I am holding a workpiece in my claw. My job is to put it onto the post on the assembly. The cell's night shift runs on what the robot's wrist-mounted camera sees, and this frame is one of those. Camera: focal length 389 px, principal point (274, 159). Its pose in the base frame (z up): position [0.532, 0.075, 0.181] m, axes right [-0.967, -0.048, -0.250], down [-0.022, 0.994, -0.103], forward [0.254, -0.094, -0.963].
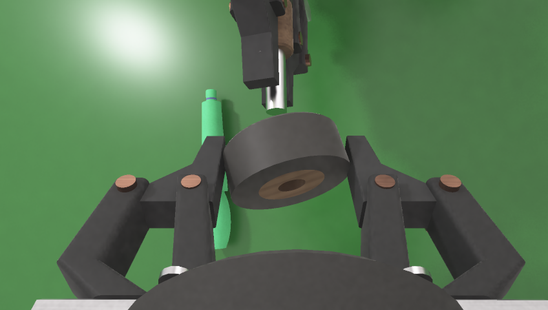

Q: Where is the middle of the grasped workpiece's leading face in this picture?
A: (279, 144)
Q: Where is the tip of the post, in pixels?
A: (276, 111)
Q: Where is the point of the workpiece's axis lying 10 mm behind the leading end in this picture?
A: (288, 175)
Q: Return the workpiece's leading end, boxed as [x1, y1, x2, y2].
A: [222, 110, 336, 170]
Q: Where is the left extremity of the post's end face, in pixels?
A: (266, 112)
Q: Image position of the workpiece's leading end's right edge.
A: (335, 131)
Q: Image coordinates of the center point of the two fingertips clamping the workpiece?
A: (285, 148)
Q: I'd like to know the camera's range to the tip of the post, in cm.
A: 11.4 cm
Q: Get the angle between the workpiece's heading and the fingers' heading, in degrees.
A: 30
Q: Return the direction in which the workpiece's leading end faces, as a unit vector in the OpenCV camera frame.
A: [-0.24, -0.87, 0.42]
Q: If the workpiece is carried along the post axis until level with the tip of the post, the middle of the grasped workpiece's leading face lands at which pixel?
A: (279, 113)
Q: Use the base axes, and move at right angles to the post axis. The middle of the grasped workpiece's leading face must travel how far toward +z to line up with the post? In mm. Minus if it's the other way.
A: 1
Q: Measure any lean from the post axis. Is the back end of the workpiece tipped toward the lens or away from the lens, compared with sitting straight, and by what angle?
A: Toward the lens, 11°
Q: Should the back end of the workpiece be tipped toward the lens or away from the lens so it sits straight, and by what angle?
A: Away from the lens, 11°
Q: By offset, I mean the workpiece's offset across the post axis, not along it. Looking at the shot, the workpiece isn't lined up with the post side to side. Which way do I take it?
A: Left
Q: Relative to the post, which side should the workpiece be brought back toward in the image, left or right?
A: Left
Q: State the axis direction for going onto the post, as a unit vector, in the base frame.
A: [0.10, -0.98, -0.14]
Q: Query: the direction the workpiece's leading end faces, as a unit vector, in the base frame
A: [0.36, -0.90, -0.26]
